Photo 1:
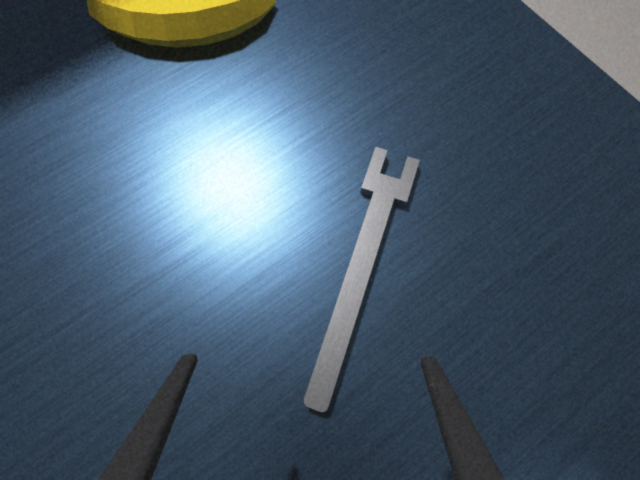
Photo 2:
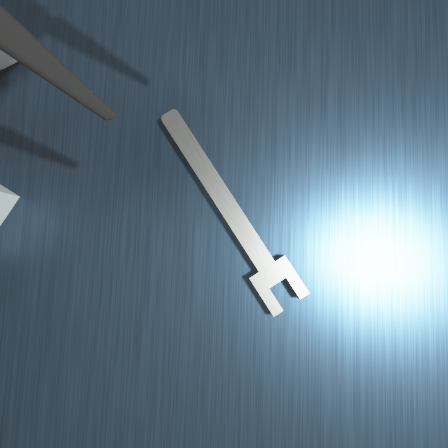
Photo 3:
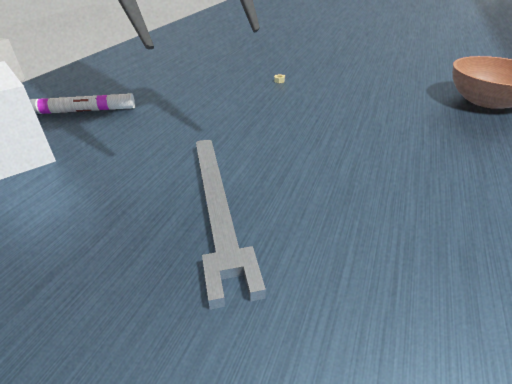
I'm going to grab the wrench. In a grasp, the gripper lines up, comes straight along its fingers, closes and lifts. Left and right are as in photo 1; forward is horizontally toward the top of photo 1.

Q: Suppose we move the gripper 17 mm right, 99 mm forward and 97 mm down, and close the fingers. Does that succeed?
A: Yes

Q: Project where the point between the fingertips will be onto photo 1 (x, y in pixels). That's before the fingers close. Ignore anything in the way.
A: (339, 203)

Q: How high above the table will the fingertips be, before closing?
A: 6 mm
